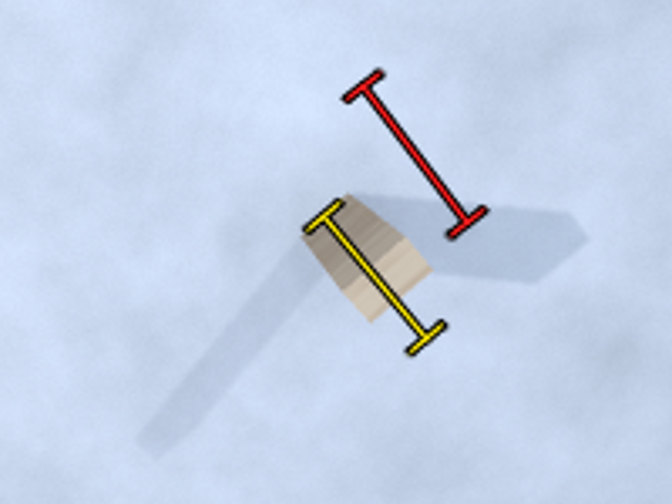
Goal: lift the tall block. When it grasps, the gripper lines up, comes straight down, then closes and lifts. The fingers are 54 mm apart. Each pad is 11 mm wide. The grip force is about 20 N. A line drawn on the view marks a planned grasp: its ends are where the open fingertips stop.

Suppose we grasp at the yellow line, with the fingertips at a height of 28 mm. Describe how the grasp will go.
It's held firmly, and lifts cleanly.
